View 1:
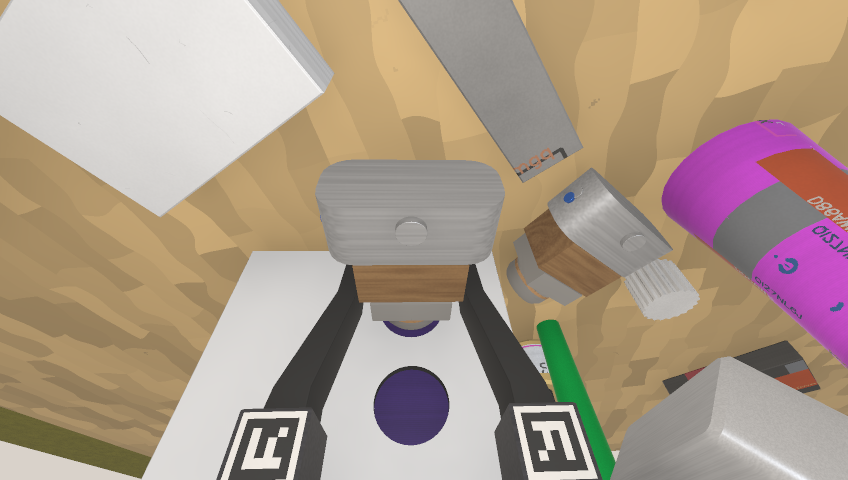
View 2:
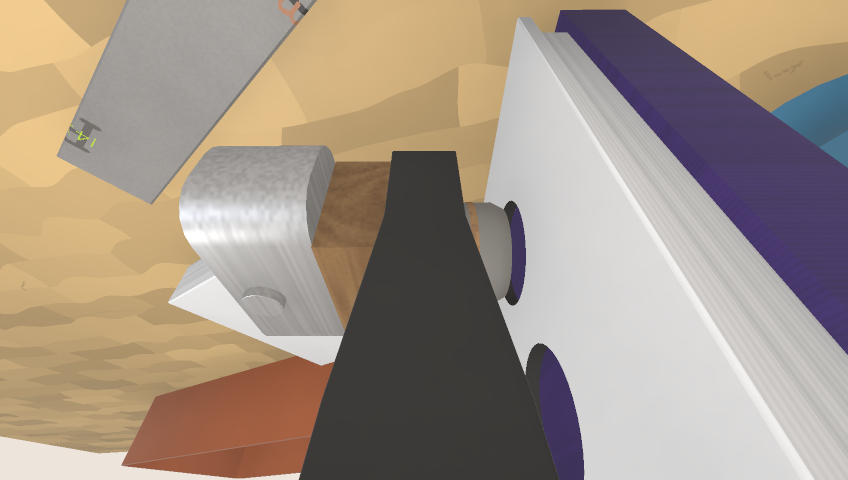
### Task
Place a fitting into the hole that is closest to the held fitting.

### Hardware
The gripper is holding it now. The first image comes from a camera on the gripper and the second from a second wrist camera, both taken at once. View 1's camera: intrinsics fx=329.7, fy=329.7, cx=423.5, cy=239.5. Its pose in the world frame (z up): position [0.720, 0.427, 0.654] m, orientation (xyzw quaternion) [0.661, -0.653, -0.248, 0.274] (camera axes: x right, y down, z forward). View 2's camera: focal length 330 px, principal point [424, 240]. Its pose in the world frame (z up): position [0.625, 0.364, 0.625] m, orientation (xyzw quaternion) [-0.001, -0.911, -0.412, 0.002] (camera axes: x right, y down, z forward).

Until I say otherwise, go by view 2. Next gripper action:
It's lined up and straight, so guide it straight in.
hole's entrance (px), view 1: [411, 309]
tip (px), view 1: [411, 306]
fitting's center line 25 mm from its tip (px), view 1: [411, 265]
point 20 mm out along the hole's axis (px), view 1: [411, 279]
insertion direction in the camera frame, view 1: [-0.02, 0.73, 0.69]
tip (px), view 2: [500, 252]
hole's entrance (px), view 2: [509, 252]
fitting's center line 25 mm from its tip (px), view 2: [398, 253]
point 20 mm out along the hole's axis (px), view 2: [428, 253]
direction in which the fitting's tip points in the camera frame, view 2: [1.00, 0.00, 0.00]
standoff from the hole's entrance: 2 mm
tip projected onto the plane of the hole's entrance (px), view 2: [509, 252]
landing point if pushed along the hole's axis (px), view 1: [411, 309]
